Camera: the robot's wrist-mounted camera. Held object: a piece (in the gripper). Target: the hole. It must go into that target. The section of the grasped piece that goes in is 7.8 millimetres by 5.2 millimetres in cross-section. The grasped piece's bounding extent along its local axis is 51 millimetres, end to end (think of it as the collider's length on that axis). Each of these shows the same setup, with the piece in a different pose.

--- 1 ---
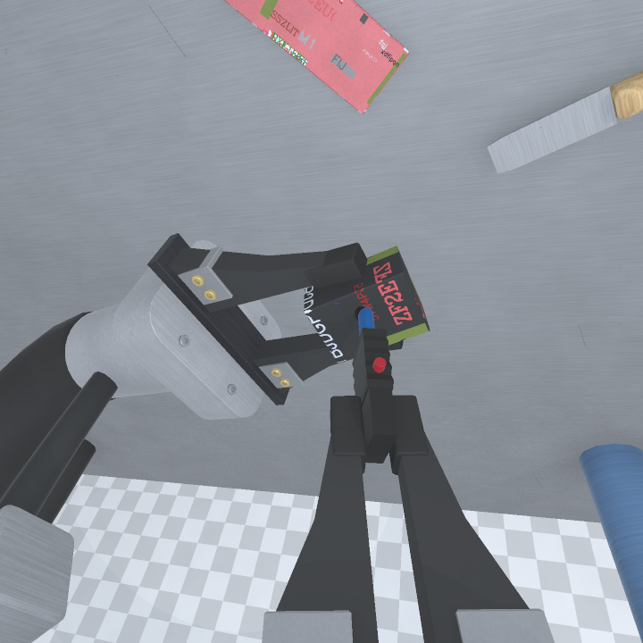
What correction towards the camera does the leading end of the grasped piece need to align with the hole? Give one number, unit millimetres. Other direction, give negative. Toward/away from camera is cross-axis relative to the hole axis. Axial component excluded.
-1.5
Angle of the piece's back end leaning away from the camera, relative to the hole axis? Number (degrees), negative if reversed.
8
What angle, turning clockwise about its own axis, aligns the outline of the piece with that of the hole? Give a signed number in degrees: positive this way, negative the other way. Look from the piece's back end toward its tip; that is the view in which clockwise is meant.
-33
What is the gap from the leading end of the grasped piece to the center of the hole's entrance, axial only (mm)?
1.4 mm

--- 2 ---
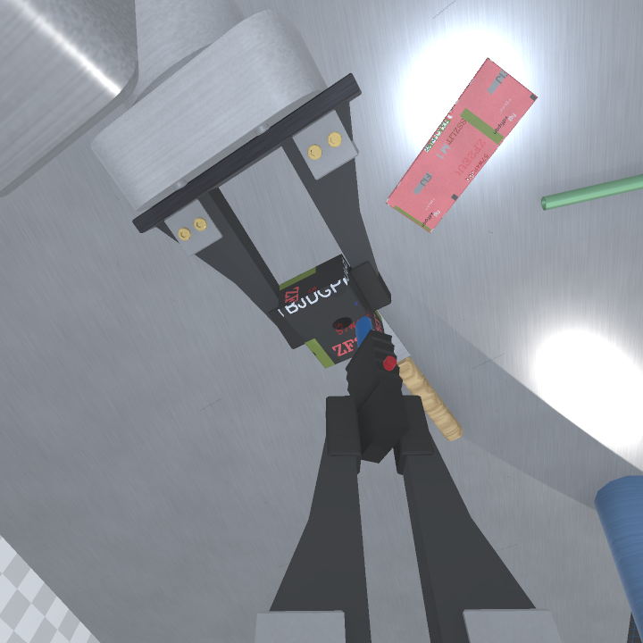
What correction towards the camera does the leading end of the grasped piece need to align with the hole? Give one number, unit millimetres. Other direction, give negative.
-8.2
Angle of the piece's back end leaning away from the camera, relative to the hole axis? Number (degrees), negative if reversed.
1
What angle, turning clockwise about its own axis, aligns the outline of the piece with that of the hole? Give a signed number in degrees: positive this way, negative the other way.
38
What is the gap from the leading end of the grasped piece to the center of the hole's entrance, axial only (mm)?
11.4 mm

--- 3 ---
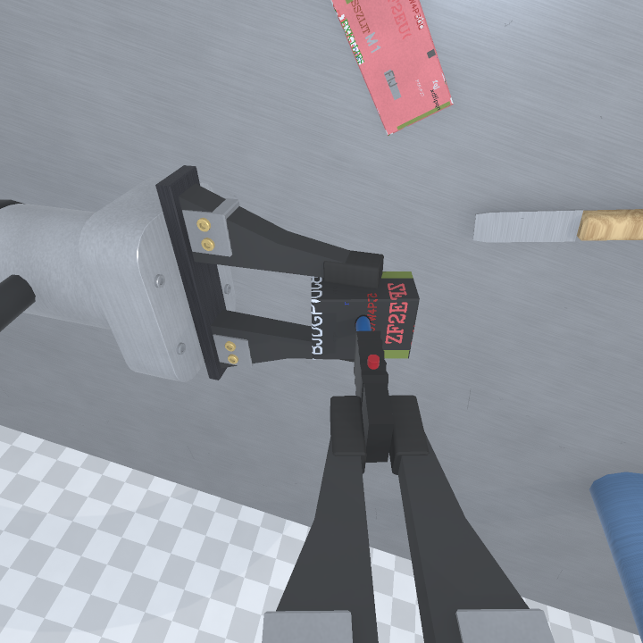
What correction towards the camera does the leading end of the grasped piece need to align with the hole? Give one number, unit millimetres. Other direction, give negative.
0.0
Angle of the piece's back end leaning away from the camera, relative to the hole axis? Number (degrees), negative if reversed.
0
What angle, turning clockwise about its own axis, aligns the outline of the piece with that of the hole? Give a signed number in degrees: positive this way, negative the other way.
0
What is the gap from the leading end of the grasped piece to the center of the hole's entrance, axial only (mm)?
0.1 mm

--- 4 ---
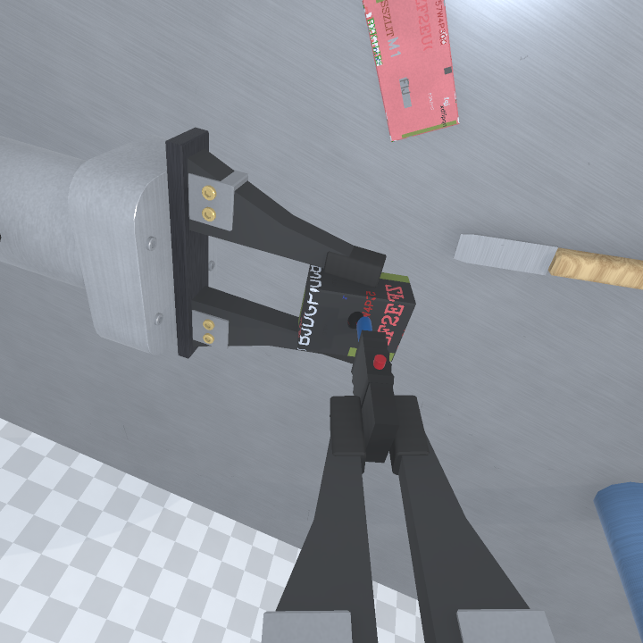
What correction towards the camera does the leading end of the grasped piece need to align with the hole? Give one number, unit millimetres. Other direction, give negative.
2.0
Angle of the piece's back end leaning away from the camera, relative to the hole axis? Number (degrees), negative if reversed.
0
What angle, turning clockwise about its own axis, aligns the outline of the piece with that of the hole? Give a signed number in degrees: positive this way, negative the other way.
3
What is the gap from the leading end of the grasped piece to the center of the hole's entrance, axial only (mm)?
0.1 mm
